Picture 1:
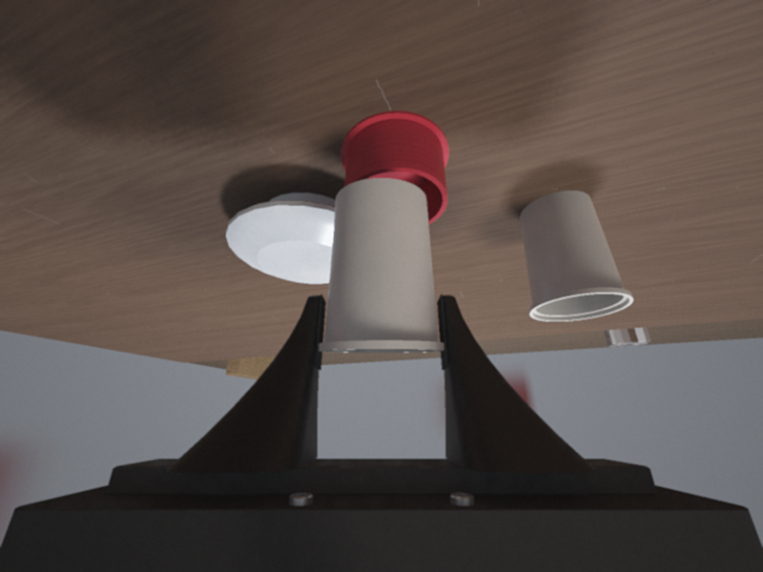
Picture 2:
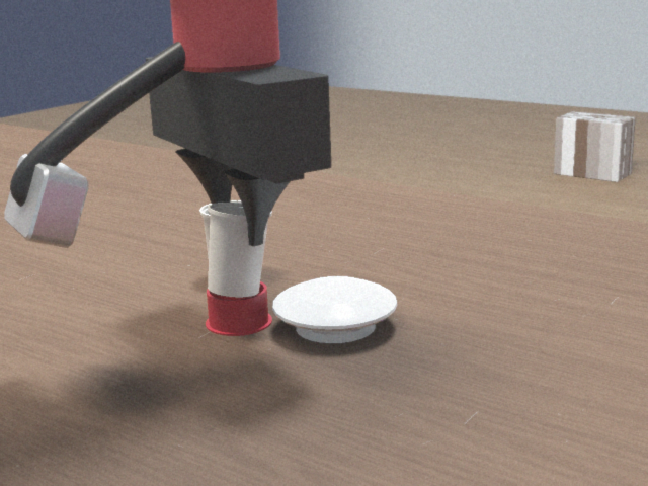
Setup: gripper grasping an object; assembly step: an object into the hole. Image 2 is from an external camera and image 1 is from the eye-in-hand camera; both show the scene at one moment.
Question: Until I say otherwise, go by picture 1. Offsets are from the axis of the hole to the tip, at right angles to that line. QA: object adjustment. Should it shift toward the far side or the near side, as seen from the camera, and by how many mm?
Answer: Far side, 5 mm

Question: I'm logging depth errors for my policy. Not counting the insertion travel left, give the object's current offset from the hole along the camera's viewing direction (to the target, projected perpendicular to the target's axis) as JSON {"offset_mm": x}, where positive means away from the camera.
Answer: {"offset_mm": -5}

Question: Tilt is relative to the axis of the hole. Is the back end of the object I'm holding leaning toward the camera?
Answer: No.

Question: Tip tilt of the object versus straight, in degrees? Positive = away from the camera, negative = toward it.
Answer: -9°

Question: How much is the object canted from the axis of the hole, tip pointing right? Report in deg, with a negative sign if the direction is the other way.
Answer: 0
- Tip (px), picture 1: [381, 203]
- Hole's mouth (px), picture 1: [395, 205]
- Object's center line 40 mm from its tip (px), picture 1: [381, 322]
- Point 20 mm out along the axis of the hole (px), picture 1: [396, 255]
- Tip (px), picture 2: [233, 289]
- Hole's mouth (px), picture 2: [236, 289]
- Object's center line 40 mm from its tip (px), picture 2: [238, 223]
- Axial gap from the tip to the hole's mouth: 3 mm
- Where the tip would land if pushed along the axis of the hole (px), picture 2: [233, 293]
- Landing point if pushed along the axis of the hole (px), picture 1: [381, 196]
